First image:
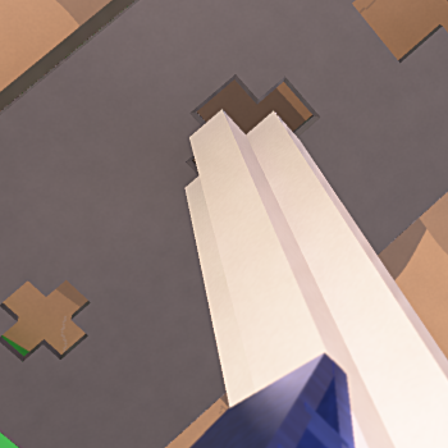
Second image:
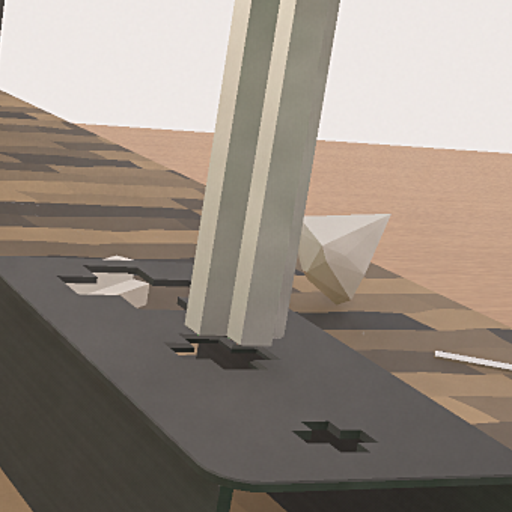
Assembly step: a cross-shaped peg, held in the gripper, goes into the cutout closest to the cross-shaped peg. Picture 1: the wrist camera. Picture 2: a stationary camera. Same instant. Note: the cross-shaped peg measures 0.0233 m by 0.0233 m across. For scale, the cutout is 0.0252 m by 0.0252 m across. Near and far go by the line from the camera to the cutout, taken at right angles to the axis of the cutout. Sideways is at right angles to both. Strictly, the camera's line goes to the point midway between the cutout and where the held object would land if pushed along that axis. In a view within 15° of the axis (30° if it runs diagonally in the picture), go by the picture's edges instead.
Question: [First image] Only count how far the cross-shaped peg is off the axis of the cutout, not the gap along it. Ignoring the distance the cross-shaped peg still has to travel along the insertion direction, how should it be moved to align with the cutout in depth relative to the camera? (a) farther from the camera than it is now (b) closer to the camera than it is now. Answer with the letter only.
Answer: b
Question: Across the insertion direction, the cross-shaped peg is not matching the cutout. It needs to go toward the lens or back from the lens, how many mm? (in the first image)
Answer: Toward the lens, 1.4 mm.
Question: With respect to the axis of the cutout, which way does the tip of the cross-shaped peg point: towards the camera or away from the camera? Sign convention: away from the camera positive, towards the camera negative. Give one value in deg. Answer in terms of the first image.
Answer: 0
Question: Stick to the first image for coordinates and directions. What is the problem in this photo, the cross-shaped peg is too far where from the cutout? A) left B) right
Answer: A
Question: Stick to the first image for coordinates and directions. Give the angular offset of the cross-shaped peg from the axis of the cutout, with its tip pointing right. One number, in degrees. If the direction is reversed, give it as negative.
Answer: -1
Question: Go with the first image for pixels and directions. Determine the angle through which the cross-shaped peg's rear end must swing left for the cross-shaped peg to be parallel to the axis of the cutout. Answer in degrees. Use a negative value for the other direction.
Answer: 1
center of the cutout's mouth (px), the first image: [254, 139]
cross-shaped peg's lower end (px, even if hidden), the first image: [242, 162]
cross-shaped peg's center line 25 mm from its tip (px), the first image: [262, 208]
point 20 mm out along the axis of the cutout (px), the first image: [269, 171]
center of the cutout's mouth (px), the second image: [222, 351]
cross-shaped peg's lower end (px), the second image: [234, 332]
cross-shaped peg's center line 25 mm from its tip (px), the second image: [249, 234]
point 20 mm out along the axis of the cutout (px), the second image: [235, 274]
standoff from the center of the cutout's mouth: 6.4 mm
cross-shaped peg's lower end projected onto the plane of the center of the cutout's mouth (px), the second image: [230, 357]
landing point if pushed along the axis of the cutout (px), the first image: [238, 152]
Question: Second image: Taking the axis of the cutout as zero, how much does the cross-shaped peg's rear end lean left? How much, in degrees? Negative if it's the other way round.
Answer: 0
